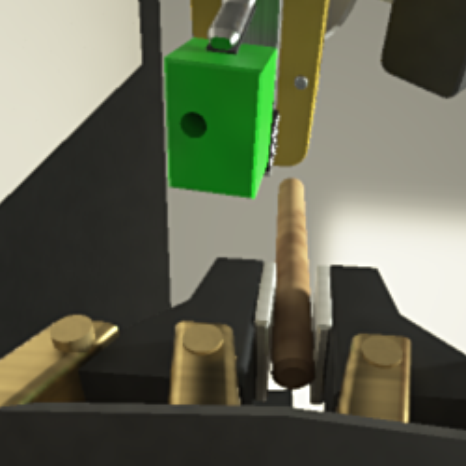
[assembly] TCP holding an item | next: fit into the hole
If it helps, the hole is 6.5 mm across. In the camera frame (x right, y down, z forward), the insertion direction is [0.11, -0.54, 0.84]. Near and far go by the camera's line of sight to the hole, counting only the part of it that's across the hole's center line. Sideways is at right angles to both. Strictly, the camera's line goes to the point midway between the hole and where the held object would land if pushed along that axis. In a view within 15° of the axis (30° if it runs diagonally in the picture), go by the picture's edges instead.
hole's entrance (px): (193, 125)
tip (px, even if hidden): (290, 187)
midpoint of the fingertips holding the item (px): (294, 301)
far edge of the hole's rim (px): (189, 136)
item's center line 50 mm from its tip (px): (292, 327)
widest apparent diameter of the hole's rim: 28 px
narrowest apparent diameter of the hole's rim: 24 px
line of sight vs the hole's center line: 25 deg
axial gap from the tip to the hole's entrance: 6.8 mm
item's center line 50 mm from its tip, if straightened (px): (259, 333)
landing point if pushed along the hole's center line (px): (293, 175)
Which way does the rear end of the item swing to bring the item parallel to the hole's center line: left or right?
left
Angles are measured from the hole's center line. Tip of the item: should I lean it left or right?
Right.
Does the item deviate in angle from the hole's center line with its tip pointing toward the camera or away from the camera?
away
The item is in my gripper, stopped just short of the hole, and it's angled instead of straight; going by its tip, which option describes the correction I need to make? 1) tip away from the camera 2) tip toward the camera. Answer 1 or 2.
2
